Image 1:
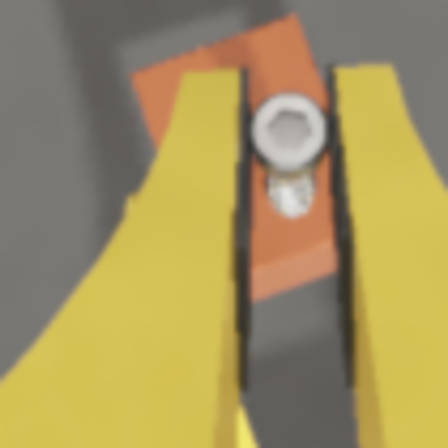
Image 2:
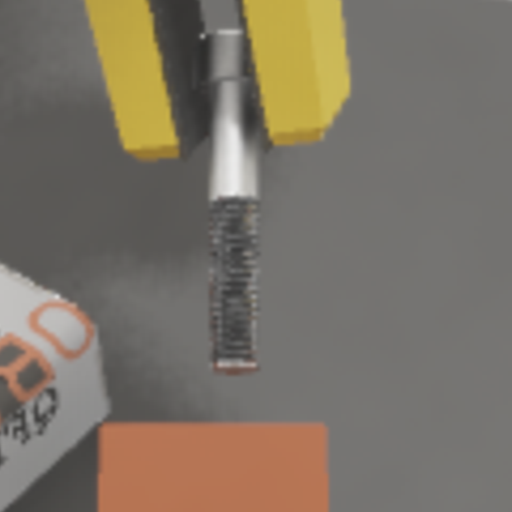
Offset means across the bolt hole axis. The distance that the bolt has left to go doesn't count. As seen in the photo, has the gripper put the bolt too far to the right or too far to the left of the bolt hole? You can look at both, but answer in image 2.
It has put it too far to the left.
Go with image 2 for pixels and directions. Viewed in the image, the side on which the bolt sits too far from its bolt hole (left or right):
Left
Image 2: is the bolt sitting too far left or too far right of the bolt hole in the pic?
too far left
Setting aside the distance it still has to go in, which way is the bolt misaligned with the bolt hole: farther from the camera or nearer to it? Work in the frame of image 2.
Nearer
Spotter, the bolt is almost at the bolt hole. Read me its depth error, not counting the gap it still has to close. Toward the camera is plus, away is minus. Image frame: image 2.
+2.7 mm
